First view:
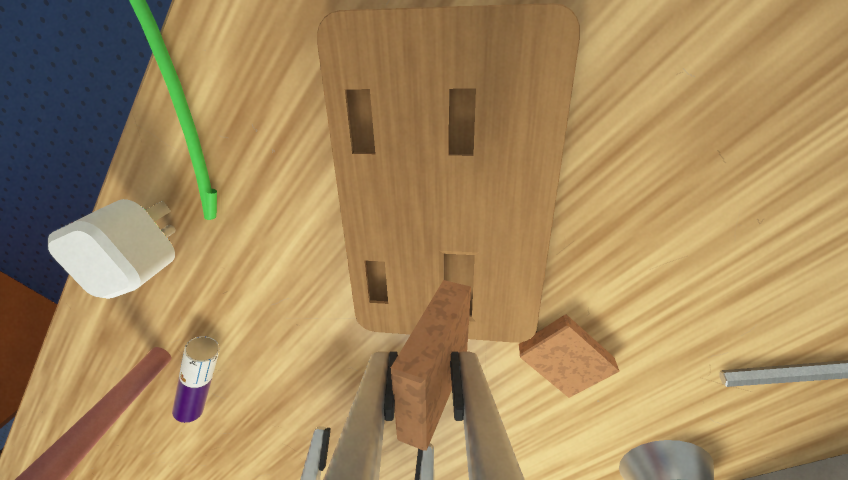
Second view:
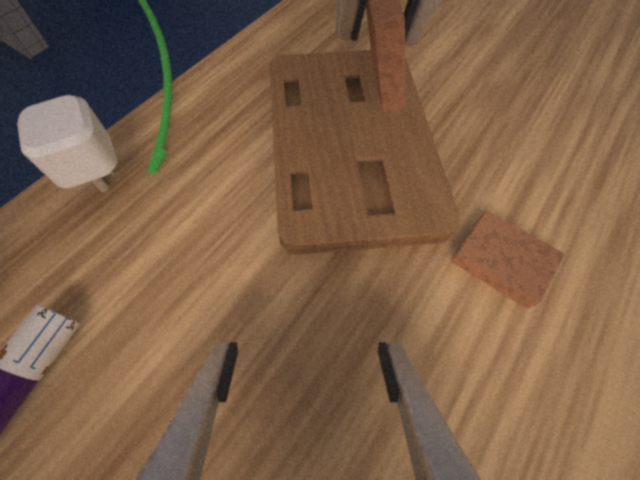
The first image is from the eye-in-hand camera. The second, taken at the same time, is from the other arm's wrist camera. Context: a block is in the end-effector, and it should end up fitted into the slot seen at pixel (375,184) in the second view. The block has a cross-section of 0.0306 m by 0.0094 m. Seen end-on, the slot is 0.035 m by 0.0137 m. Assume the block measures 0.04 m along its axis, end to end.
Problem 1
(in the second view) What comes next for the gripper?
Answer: Swing the block's back end 12.9 degrees right and 7.8 degrees away from the camera, pivoting on its leading end. Shift the block 5.0 mm right and 18.9 mm toward the camera. Then guide it straight in.
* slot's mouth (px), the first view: (458, 287)
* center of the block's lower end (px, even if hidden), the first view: (456, 316)
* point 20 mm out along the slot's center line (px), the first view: (455, 315)
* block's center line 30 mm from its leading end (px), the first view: (422, 385)
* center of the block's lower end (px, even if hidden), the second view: (388, 86)
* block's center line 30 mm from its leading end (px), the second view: (383, 19)
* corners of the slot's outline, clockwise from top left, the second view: (357, 160), (382, 158), (395, 212), (368, 214)
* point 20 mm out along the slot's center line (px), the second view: (382, 158)
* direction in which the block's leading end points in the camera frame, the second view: [0.26, 0.39, 0.88]
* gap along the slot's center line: 43.7 mm
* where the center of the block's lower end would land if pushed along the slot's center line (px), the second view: (372, 156)
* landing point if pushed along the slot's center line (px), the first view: (463, 251)

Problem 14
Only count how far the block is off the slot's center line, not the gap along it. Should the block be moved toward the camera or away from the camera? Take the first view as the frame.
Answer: away from the camera

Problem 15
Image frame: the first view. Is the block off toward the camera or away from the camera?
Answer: toward the camera
